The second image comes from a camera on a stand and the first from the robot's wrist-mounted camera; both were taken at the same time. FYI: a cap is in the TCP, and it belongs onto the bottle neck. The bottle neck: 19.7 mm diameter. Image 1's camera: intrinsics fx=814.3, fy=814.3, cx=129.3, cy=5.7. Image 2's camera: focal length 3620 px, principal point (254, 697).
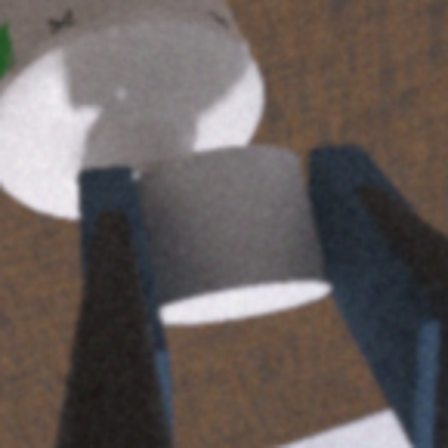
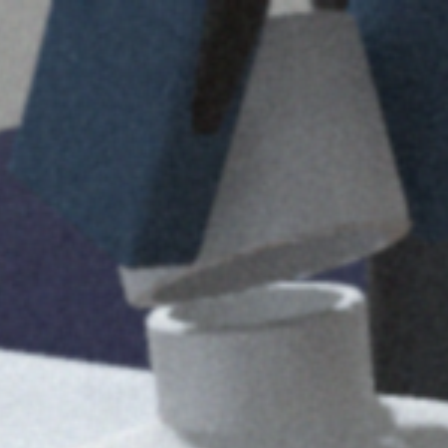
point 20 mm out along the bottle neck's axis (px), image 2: (231, 82)
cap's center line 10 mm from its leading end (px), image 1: (227, 242)
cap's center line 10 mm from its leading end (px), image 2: (240, 154)
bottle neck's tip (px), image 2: (255, 305)
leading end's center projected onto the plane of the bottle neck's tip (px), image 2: (277, 335)
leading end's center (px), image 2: (270, 266)

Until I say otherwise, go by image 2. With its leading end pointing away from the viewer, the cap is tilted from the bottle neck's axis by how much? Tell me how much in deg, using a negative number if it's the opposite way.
-19

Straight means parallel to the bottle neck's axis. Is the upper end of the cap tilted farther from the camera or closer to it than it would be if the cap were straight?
farther

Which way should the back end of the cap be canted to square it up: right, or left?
It should be canted right.

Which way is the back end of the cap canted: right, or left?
It's canted left.

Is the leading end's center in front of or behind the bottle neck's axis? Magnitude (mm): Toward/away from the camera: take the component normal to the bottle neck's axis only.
14.7 mm in front

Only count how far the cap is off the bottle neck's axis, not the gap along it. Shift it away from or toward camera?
Away
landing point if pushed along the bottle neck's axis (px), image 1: (202, 143)
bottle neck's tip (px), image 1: (150, 202)
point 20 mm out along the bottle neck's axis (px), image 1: (184, 316)
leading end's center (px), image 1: (214, 174)
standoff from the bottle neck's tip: 6.0 mm
